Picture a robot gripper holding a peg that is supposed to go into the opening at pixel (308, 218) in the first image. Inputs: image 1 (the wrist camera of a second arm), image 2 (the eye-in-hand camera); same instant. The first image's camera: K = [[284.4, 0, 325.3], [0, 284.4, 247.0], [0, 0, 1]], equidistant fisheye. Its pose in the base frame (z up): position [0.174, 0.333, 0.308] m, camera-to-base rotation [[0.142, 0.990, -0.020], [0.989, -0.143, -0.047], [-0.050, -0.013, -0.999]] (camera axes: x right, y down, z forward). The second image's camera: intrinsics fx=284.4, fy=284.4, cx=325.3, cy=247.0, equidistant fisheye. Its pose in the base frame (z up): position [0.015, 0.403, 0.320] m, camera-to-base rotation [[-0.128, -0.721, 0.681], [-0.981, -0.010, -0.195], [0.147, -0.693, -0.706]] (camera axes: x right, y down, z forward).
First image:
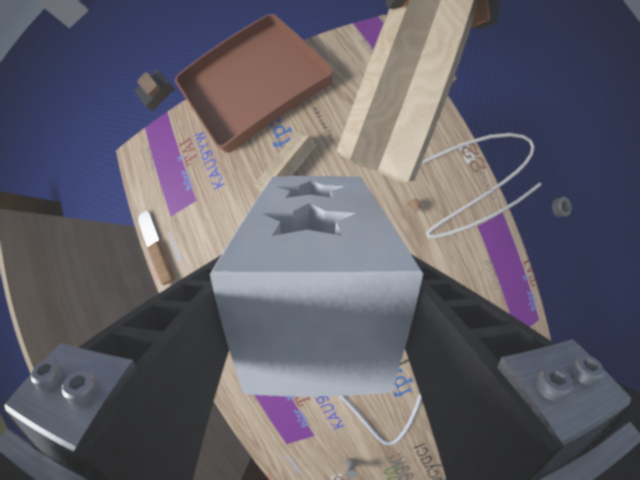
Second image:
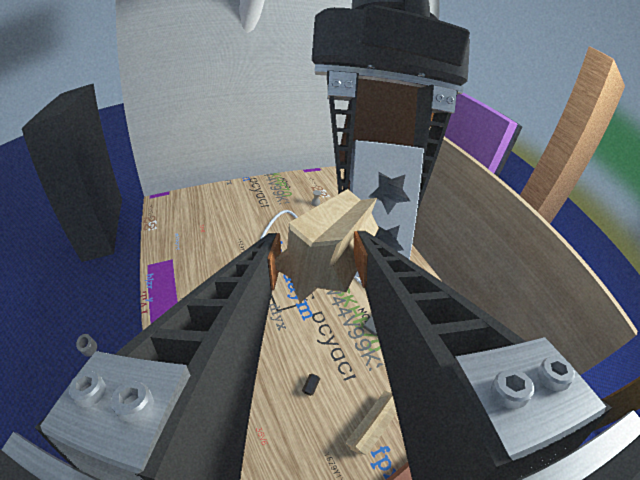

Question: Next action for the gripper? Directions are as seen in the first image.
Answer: Tilt the peg's rear end 17.9° left and 4.2° towards the camera, pivoting on its tip. Roll it 9.5° counterclockwise, as seen from its rear end. Move the peg 21.5 mm left and 15.7 mm towards the camera. Then guide it straight in.

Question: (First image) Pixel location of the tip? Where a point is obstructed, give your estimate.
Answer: (375, 169)

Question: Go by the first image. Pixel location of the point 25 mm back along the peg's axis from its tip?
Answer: (401, 103)

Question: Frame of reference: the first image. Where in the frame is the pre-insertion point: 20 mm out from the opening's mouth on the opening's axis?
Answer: (307, 154)

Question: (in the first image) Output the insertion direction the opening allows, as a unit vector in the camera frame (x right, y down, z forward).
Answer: [-0.01, 0.89, 0.45]

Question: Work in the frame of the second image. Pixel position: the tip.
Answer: (357, 212)

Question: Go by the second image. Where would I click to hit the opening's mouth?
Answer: (390, 191)

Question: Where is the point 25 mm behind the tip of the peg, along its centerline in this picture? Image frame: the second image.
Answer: (348, 222)

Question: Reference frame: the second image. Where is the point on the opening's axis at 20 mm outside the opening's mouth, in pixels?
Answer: (398, 196)

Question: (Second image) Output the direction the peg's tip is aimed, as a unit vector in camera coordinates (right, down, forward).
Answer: [0.29, -0.32, 0.90]

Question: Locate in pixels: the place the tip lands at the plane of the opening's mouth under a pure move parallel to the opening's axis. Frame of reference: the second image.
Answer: (355, 209)

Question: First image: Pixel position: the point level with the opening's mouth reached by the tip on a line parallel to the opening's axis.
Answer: (373, 205)
